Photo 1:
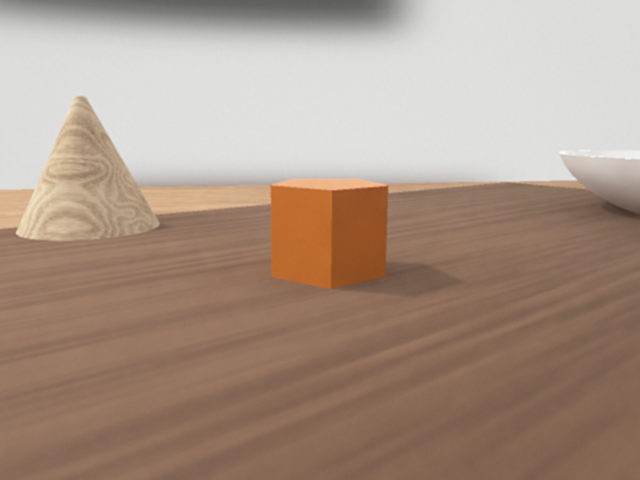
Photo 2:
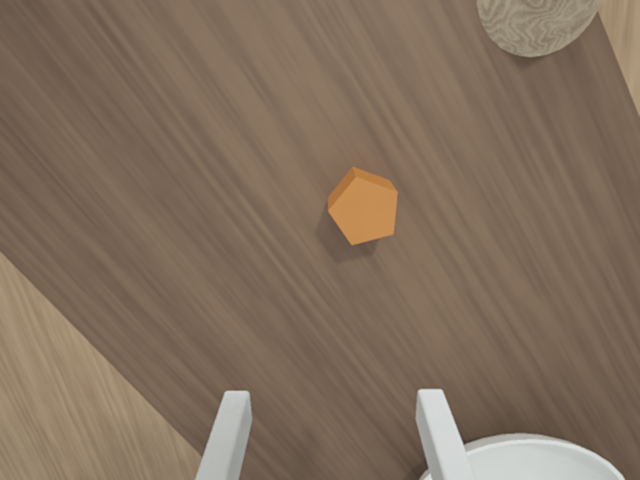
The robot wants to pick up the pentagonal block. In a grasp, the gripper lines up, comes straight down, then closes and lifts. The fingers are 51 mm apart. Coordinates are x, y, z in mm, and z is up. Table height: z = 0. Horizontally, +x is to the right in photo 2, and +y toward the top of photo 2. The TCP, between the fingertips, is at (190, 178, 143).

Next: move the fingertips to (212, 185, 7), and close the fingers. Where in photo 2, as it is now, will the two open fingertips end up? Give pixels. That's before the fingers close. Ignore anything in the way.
(324, 236) and (408, 235)

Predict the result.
A finger catches its edge, and pushes it aside.

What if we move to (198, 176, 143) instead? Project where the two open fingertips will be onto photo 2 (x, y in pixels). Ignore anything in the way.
(276, 407) and (439, 406)

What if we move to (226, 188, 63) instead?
(352, 270) and (458, 268)
